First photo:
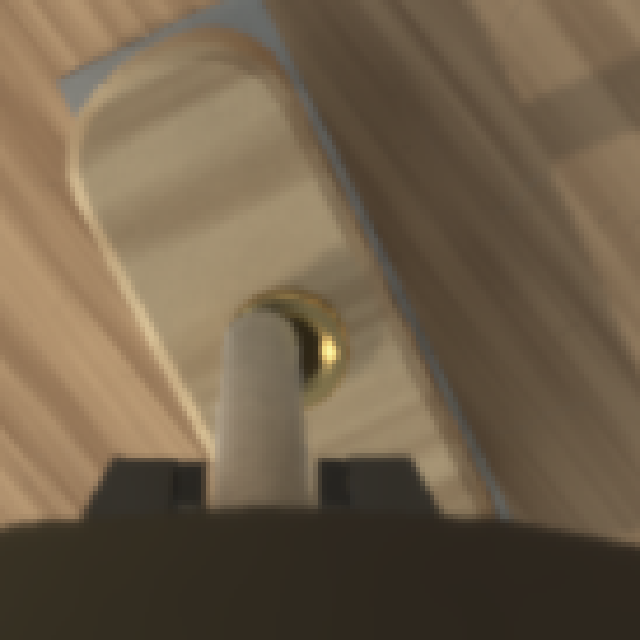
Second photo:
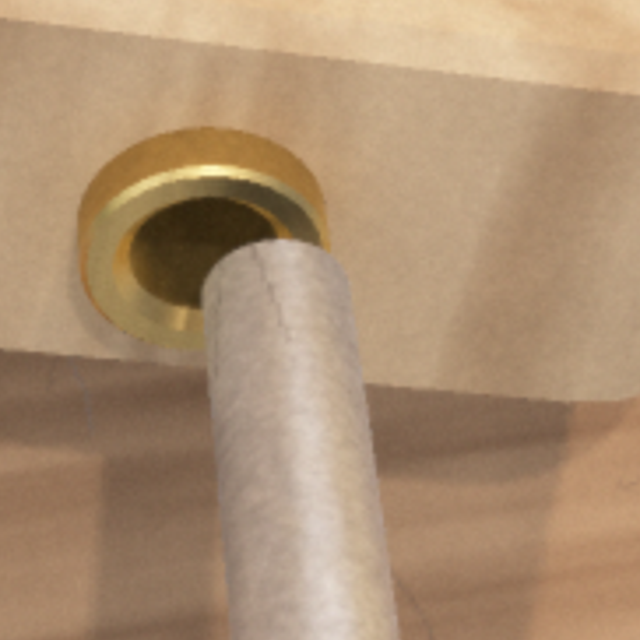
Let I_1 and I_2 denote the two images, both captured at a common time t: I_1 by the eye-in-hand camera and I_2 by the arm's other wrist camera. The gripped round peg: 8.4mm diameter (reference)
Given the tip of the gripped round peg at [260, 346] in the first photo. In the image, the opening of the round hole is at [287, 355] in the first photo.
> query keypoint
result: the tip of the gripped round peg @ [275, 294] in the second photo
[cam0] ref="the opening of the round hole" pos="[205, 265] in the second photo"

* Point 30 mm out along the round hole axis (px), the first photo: [293, 447]
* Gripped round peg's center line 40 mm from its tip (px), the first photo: [261, 479]
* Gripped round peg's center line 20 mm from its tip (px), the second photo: [306, 564]
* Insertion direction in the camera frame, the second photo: [-0.10, -0.67, 0.74]
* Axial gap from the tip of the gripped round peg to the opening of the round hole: 3.8 mm
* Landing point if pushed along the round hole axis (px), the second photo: [270, 248]
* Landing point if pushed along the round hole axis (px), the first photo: [260, 336]
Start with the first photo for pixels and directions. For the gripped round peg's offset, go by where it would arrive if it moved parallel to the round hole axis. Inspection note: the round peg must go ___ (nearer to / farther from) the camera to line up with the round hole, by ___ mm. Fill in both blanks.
Farther from, 2.4 mm
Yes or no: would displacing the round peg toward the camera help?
No
